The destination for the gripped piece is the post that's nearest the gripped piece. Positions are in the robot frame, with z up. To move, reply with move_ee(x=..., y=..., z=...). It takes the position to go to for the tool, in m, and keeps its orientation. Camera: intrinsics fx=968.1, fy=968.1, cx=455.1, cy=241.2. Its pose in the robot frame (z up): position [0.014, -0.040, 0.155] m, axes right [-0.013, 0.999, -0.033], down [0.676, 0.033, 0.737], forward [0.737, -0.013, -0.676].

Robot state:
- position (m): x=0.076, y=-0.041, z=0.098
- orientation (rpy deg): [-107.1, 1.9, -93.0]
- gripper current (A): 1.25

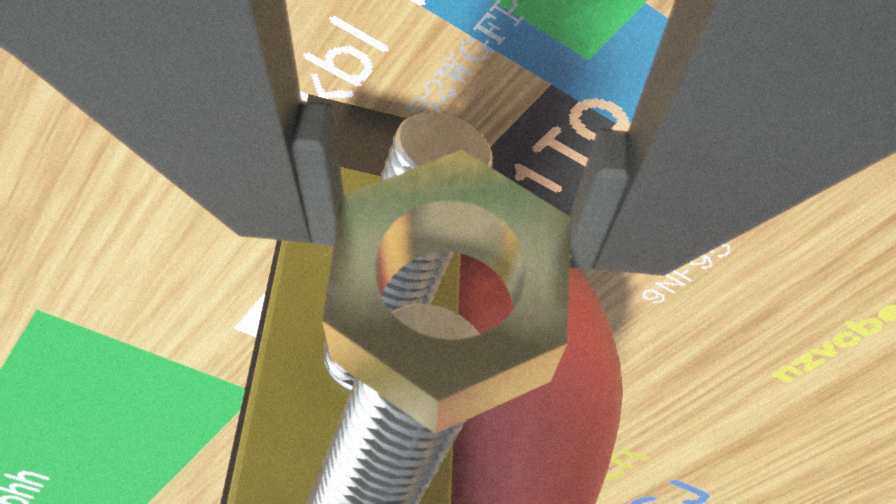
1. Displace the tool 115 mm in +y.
move_ee(x=0.076, y=0.074, z=0.098)
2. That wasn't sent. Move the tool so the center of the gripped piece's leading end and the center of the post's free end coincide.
move_ee(x=0.082, y=-0.042, z=0.098)
